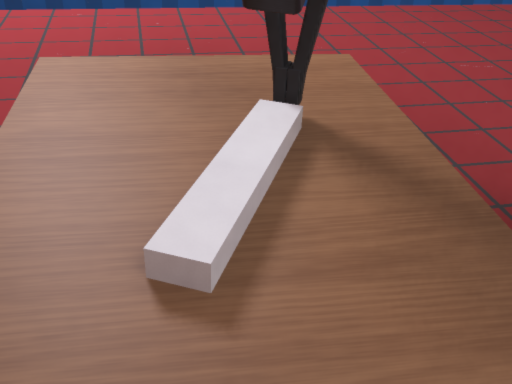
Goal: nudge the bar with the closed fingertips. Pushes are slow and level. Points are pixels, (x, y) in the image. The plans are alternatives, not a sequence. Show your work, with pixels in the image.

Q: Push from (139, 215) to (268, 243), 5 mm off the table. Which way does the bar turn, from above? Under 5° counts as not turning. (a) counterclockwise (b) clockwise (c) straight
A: Center of mass: (241, 173)
Looking along the push, its line passes 53 mm right of the center of mass.
Pushing on the right turns it counterclockwise.
Answer: a

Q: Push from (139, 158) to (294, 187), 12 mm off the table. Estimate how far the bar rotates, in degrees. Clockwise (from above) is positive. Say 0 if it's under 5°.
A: Center of mass: (241, 173)
Looking along the push, its line passes 11 mm right of the center of mass.
Pushing on the right turns it counterclockwise.
Answer: -32

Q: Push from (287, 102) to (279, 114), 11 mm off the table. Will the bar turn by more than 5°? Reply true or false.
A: Center of mass: (241, 173)
Looking along the push, its line passes 1 mm left of the center of mass.
That leaves almost no lever to turn it.
Answer: false

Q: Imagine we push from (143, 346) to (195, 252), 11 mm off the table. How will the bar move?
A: Center of mass: (241, 173)
The line of the push goes through the center of mass.
That leaves almost no lever to turn it.
Answer: It slides along with almost no turn.

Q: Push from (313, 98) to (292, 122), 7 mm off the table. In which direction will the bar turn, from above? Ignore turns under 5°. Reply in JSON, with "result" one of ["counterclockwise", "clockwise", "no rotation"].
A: Center of mass: (241, 173)
Looking along the push, its line passes 2 mm left of the center of mass.
That leaves almost no lever to turn it.
Answer: {"result": "no rotation"}

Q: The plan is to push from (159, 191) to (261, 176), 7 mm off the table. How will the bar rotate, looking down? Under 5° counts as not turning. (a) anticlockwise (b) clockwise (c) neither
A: Center of mass: (241, 173)
Looking along the push, its line passes 3 mm right of the center of mass.
The fingertip meets that side 36° from head-on, so it slides along it, and the force ends up right of the center of mass.
That turns it counterclockwise.
Answer: a
